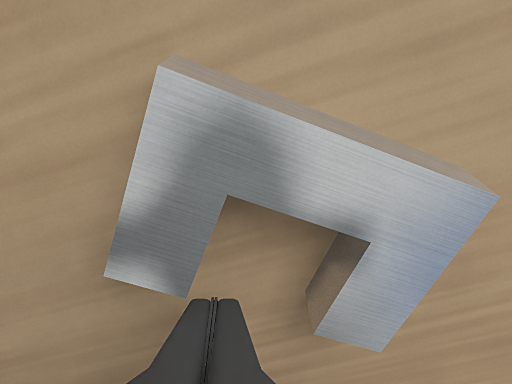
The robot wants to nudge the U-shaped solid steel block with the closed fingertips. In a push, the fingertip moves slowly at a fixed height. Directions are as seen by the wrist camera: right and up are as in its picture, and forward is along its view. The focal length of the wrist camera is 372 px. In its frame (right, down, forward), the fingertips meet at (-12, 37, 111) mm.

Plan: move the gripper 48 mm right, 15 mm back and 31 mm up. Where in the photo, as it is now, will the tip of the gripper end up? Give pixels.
(395, 216)

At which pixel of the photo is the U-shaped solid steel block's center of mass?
(295, 206)

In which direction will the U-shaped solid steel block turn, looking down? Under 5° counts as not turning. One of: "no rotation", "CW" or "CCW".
CCW
